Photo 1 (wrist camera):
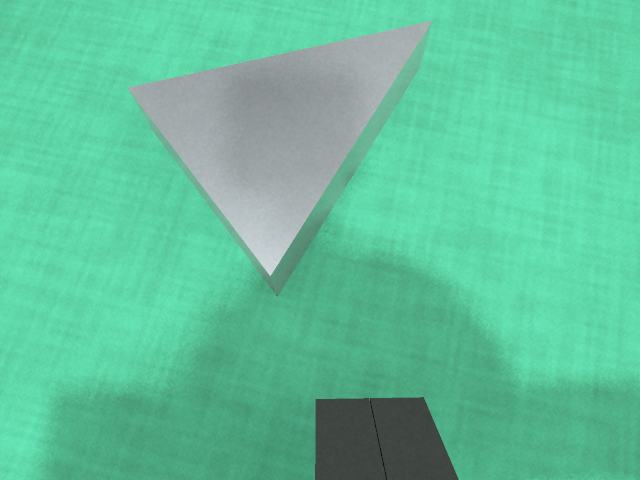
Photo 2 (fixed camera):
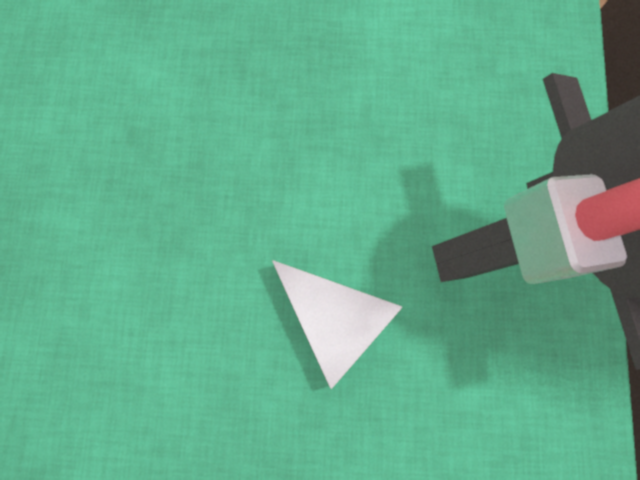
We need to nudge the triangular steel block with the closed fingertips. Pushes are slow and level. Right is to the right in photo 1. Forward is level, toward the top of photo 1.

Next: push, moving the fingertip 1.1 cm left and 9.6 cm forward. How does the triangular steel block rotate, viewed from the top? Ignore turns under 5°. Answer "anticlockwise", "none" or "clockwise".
anticlockwise

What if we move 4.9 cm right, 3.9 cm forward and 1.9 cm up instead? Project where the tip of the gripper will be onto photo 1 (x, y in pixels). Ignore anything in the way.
(617, 242)
